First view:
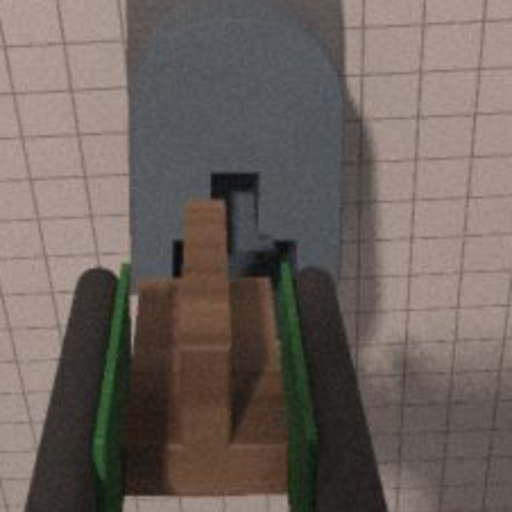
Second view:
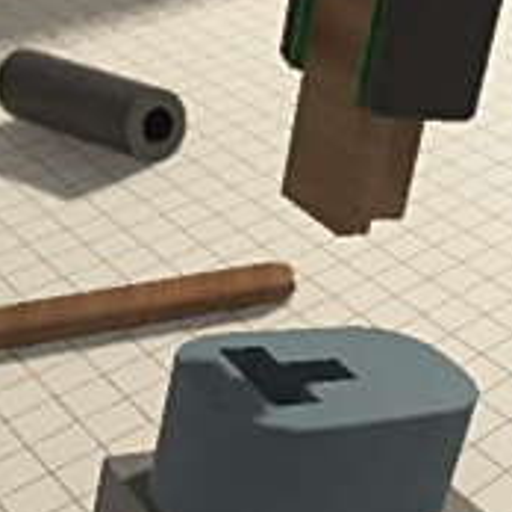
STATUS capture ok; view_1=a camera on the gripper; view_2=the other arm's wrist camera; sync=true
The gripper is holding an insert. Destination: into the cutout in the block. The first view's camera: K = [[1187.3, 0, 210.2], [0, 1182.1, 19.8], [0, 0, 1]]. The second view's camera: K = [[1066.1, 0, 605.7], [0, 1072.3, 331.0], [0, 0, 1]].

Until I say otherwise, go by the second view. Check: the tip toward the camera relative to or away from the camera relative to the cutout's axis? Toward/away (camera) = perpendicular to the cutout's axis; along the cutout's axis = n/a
Away

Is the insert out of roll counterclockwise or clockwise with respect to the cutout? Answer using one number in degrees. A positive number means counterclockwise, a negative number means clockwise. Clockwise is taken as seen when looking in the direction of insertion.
0

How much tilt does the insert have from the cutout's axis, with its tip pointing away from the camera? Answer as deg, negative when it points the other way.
1

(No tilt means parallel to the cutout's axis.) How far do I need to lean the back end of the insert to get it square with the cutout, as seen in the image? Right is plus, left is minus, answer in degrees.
2°
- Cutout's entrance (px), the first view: [234, 232]
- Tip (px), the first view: [205, 259]
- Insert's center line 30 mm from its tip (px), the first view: [205, 388]
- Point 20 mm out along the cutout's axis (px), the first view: [239, 288]
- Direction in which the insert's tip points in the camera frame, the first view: [-0.01, -0.23, 0.97]
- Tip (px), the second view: [352, 215]
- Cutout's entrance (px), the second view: [298, 372]
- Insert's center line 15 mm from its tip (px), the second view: [371, 121]
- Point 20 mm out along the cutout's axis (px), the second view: [327, 255]
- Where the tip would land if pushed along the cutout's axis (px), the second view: [316, 356]
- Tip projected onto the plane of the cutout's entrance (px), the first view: [203, 193]
